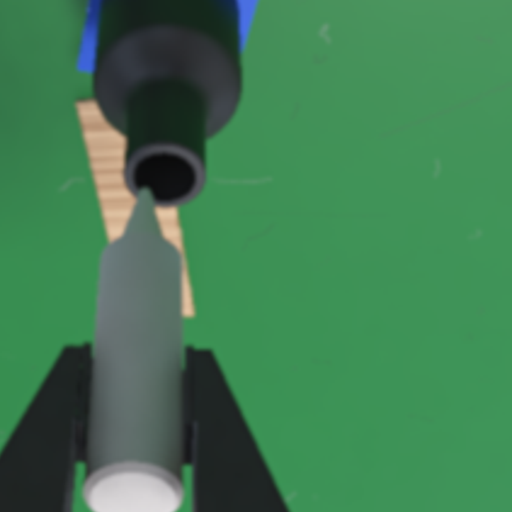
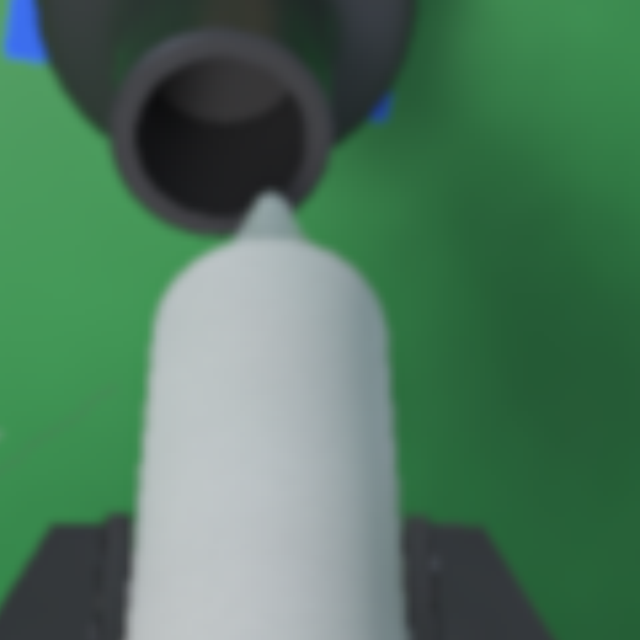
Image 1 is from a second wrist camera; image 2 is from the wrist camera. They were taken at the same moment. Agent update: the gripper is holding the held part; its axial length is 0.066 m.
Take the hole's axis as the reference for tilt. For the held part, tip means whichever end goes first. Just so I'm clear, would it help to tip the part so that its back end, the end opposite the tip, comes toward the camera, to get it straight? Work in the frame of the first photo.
No
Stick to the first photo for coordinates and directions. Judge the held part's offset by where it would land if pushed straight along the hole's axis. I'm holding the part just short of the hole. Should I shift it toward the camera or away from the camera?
I should shift it away from the camera.
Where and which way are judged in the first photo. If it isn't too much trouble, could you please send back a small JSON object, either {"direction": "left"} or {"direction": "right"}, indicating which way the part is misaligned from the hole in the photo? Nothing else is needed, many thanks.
{"direction": "left"}
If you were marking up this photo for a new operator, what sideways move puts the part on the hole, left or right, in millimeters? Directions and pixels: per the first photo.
Right, 3.4 mm
